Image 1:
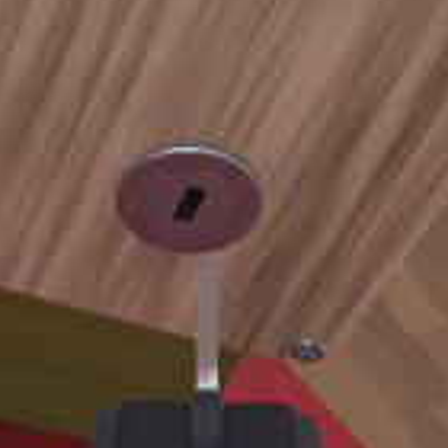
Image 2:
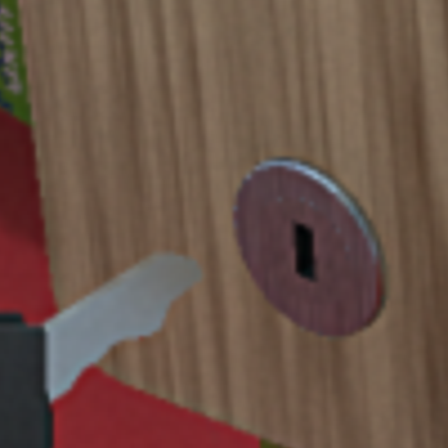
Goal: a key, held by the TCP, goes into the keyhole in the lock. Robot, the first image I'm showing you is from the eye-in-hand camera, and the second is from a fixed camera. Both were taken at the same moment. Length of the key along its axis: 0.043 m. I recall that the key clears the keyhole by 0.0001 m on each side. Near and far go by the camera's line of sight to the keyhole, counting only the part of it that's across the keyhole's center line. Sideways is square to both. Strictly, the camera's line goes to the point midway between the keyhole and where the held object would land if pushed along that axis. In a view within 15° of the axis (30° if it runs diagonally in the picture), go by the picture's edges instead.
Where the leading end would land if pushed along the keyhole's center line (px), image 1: (209, 172)
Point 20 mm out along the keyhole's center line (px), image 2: (175, 337)
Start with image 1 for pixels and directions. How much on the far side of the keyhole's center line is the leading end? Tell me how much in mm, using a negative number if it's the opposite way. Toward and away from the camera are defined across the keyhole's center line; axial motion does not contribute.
-6
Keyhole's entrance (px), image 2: (304, 251)
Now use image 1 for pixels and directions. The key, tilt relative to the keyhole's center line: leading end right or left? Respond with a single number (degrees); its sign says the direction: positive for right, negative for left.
0
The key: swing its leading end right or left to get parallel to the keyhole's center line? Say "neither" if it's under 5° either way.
neither
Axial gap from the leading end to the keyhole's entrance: 17 mm
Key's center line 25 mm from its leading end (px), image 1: (206, 422)
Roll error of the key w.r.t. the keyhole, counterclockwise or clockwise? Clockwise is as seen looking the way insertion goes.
Counterclockwise
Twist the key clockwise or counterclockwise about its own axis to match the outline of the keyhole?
Clockwise
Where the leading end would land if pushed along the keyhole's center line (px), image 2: (302, 197)
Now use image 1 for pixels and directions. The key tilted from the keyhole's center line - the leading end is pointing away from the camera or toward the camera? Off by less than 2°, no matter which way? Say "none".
none
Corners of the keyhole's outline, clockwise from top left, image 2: (292, 220), (312, 227), (317, 282), (297, 275)
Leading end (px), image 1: (208, 267)
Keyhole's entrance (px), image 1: (189, 204)
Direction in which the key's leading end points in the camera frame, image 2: [0.61, -0.38, 0.69]
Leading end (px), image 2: (191, 269)
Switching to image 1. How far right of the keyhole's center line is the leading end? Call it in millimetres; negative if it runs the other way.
3
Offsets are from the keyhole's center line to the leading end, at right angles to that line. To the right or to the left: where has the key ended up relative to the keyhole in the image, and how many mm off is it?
To the right, 3 mm
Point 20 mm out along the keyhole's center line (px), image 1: (187, 316)
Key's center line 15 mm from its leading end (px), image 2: (90, 335)
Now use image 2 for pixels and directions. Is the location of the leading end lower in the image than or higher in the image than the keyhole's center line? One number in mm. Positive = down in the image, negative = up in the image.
-5
